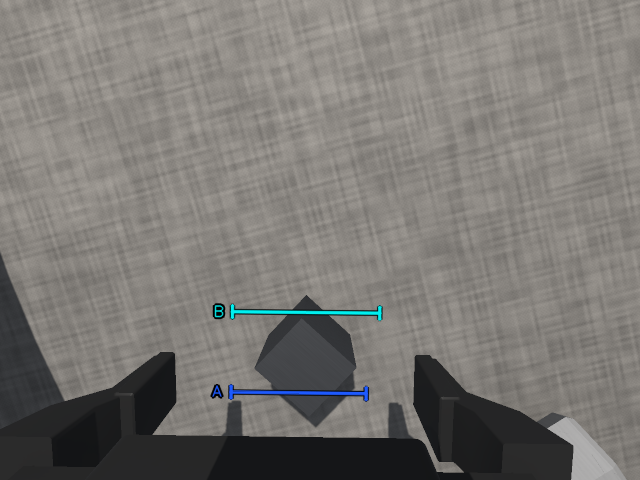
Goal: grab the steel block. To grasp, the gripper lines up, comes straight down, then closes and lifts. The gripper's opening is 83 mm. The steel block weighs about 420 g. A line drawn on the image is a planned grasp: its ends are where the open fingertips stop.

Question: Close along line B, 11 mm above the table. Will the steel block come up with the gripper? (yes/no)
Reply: no
